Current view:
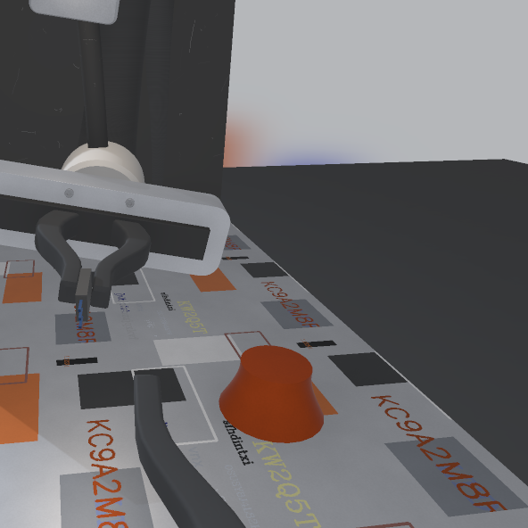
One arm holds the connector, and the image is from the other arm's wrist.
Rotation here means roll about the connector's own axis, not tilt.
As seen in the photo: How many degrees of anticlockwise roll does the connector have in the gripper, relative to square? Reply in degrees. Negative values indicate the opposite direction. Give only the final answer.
+9
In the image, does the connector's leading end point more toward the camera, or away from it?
toward
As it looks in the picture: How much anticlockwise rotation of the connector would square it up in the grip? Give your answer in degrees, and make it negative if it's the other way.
-9
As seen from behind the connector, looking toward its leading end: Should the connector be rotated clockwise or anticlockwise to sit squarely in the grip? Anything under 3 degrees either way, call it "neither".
anticlockwise
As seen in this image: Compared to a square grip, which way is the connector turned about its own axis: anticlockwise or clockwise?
anticlockwise
